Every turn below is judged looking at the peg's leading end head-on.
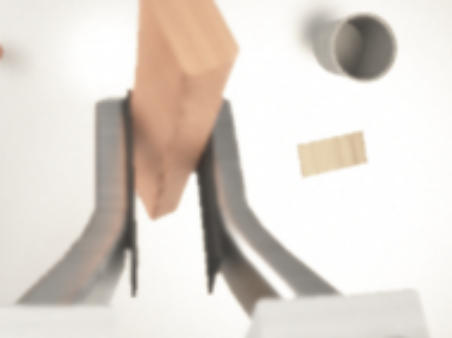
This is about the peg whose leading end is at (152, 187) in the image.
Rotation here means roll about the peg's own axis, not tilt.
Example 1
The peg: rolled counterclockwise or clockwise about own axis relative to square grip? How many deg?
clockwise, 22°
